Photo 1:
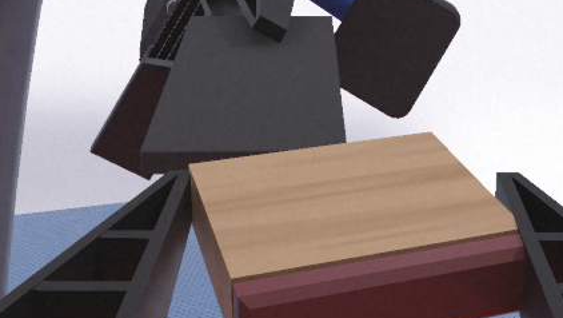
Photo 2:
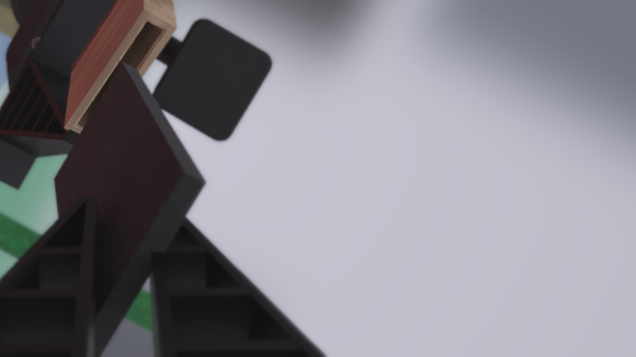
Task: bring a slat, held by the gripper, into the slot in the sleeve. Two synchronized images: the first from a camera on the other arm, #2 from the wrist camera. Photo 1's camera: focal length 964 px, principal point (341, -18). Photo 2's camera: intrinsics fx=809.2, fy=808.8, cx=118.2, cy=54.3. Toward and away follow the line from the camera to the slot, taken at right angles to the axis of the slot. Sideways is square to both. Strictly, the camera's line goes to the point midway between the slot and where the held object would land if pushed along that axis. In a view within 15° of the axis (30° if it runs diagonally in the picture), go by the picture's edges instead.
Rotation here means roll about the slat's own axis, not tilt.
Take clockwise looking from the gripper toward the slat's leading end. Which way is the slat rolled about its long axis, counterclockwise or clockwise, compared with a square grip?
Clockwise
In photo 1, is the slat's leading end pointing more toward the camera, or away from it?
Toward
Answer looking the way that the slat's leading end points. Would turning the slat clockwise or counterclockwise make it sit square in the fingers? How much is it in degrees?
31° counterclockwise
